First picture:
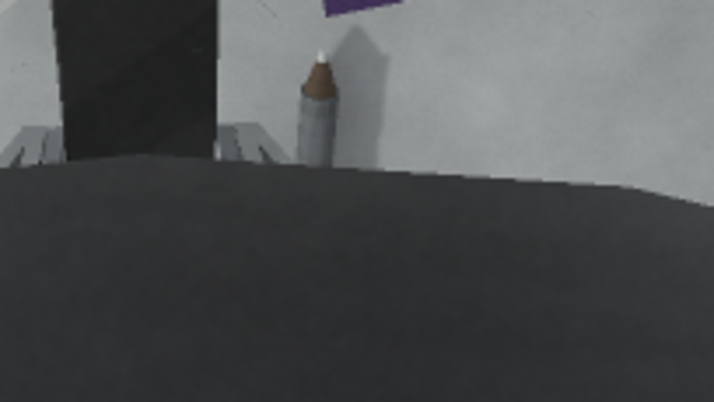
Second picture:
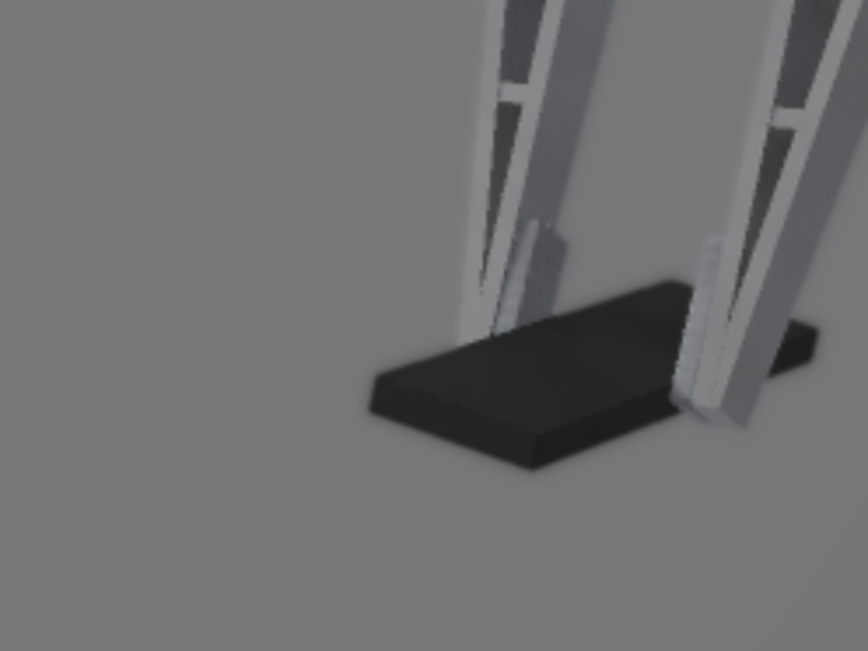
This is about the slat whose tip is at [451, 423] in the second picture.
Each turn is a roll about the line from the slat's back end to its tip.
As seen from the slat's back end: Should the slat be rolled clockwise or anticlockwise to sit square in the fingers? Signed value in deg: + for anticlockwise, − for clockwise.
-12
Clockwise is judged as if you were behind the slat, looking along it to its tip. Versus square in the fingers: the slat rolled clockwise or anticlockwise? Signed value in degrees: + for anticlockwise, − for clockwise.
12
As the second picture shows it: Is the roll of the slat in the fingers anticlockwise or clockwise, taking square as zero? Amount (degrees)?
12 degrees clockwise
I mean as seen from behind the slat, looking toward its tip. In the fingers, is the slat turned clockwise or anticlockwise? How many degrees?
12 degrees anticlockwise
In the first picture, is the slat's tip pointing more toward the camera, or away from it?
Away
